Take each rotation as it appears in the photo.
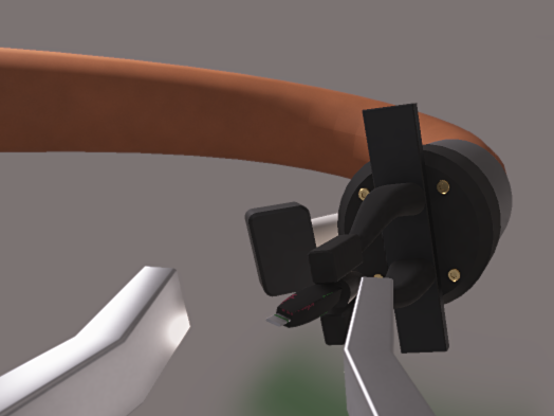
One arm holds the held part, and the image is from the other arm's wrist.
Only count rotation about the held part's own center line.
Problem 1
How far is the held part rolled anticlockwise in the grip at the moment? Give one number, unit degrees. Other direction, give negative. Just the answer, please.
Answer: -25
